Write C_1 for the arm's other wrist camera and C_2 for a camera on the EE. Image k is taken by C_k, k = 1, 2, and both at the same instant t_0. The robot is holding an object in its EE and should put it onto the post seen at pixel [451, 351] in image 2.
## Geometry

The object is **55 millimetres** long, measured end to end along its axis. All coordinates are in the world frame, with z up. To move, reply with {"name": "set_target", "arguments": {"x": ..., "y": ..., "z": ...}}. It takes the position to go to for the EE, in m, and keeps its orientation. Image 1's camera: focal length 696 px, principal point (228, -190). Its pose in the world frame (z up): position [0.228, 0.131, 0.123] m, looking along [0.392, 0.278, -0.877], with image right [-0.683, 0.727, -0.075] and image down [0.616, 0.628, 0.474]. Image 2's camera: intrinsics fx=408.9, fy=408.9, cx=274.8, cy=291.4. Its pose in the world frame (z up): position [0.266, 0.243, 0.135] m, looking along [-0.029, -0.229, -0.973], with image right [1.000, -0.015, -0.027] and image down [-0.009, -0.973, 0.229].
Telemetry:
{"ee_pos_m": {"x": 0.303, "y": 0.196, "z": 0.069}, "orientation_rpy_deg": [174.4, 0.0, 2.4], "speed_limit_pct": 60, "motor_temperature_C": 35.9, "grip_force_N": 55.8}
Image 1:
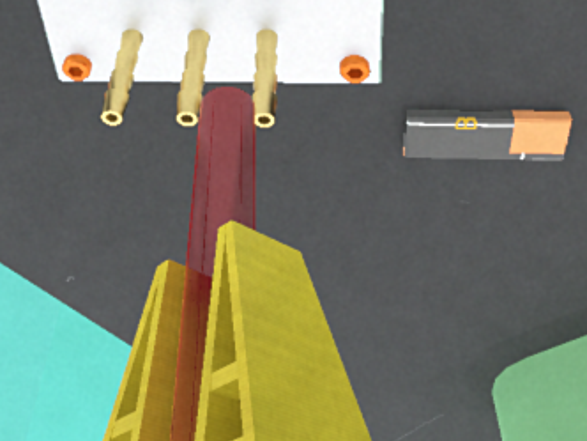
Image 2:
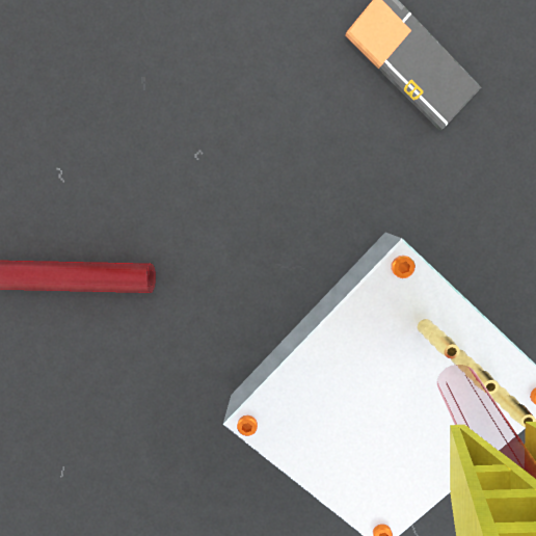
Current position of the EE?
{"x": 0.303, "y": 0.196, "z": 0.069}
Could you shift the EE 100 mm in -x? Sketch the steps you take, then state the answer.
Now at {"x": 0.303, "y": 0.196, "z": 0.069}
Move by {"x": -0.100, "y": 0.000, "z": 0.000}
x: 0.303 - 0.100 = 0.203
y: 0.196 + 0.000 = 0.196
z: 0.069 + 0.000 = 0.069
So: {"name": "set_target", "arguments": {"x": 0.203, "y": 0.196, "z": 0.069}}
